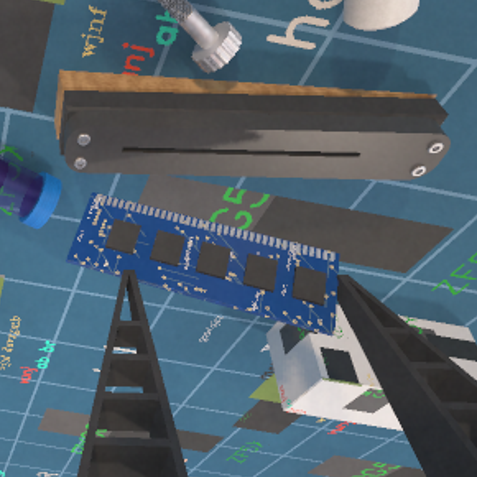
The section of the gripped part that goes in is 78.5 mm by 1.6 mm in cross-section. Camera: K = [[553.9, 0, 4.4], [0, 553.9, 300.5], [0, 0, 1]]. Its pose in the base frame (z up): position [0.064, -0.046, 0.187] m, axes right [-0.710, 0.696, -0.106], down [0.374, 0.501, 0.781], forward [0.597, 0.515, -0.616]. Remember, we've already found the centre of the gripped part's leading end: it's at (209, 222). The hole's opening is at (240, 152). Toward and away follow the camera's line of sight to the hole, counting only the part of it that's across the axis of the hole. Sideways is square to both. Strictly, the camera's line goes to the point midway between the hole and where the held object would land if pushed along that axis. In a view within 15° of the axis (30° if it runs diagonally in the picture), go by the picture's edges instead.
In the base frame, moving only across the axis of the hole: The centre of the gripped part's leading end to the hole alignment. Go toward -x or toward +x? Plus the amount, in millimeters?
-x, 16 mm
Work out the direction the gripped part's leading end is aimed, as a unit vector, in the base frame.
[-0.25, 0.10, -0.96]
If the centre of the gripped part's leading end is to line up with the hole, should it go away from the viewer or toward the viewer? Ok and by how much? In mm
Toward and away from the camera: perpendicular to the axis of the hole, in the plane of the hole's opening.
toward, 4 mm
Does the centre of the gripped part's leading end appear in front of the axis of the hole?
no
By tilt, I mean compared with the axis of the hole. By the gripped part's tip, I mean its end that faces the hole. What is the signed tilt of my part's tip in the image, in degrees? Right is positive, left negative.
19°
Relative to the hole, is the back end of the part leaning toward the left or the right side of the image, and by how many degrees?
Toward the left side, 19 degrees
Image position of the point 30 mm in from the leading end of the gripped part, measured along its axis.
(193, 296)
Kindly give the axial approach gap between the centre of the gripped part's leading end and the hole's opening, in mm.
22 mm
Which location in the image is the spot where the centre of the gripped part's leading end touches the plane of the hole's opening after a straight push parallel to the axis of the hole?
(196, 177)
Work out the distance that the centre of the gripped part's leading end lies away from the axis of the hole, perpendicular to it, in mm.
16 mm
